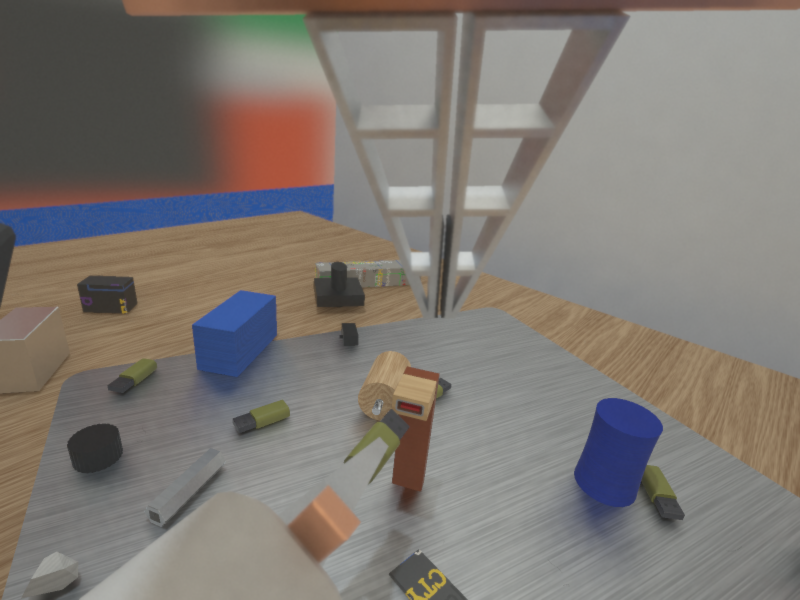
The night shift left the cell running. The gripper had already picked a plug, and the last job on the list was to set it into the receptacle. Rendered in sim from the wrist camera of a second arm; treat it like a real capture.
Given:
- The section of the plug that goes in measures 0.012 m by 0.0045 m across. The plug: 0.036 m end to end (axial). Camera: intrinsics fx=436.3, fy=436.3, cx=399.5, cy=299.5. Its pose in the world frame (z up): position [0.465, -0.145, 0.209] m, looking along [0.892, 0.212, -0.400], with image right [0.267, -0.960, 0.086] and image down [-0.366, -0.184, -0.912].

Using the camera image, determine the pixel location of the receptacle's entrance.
(409, 407)
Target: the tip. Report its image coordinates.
(398, 419)
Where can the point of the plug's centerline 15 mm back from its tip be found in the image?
(383, 438)
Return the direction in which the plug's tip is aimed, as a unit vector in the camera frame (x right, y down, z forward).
[0.45, -0.34, 0.83]
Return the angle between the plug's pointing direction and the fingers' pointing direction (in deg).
8°
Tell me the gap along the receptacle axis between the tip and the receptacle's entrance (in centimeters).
1.2 cm
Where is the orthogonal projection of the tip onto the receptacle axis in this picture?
(403, 423)
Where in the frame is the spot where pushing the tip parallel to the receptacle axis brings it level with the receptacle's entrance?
(405, 404)
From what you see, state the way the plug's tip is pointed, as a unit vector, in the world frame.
[0.98, -0.19, 0.02]
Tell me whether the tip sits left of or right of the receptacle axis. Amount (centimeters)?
left, 0.3 cm
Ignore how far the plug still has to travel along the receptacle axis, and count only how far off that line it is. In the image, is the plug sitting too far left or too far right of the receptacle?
Left
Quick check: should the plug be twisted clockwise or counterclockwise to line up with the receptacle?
counterclockwise
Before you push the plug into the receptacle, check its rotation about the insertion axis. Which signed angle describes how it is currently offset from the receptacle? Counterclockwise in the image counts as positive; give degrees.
-31°
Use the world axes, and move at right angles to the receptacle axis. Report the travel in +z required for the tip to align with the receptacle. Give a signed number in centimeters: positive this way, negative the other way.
-0.1
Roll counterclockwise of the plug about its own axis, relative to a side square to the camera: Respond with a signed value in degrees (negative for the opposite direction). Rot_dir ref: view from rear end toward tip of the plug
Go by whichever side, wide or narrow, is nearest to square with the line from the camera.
-6
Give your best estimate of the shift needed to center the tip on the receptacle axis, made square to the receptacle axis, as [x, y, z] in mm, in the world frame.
[0.0, -2.5, -1.3]
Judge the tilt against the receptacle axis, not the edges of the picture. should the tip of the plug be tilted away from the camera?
yes
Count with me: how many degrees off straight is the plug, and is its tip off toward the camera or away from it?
4 degrees, toward the camera.
